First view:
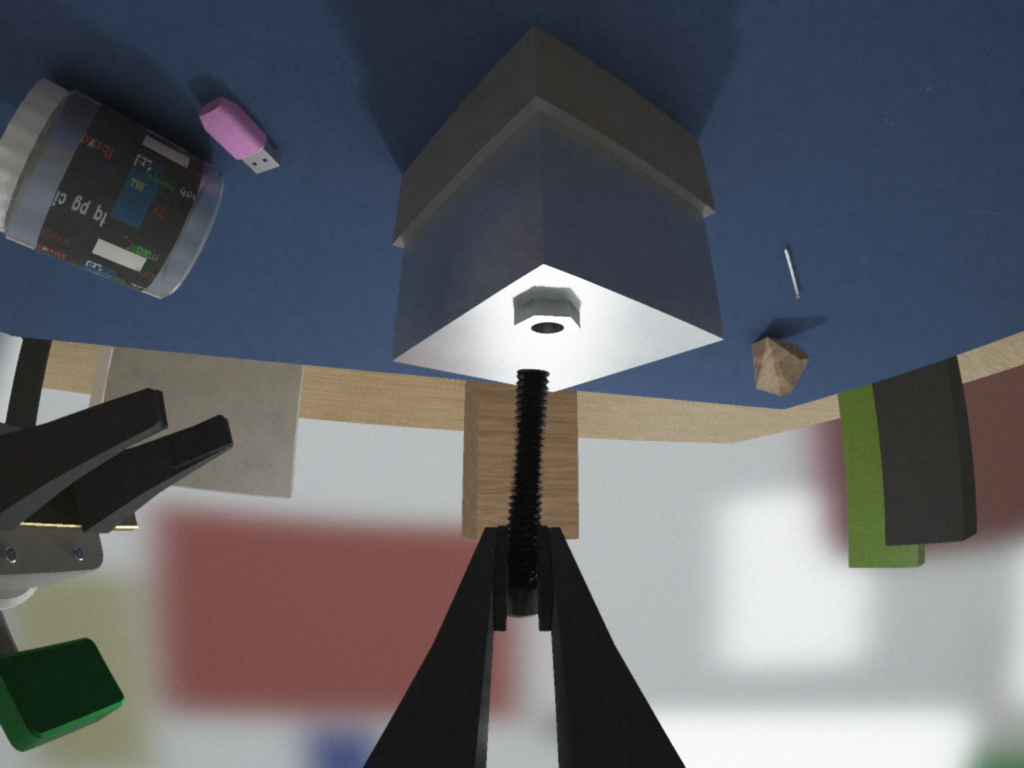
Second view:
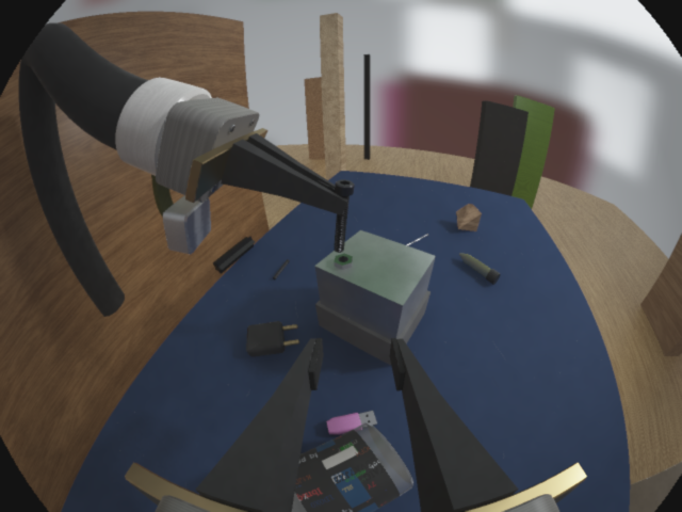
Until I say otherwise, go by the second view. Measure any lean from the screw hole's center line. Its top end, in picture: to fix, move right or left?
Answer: left
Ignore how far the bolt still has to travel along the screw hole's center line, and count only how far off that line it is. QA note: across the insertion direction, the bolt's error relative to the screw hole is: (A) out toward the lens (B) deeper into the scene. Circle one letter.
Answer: A
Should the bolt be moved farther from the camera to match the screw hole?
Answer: Yes
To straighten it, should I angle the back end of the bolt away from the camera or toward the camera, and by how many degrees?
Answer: Away from the camera, 3 degrees
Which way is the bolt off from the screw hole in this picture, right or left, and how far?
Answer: Left, 3 mm
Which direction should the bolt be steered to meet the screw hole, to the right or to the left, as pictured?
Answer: It should be steered to the right.
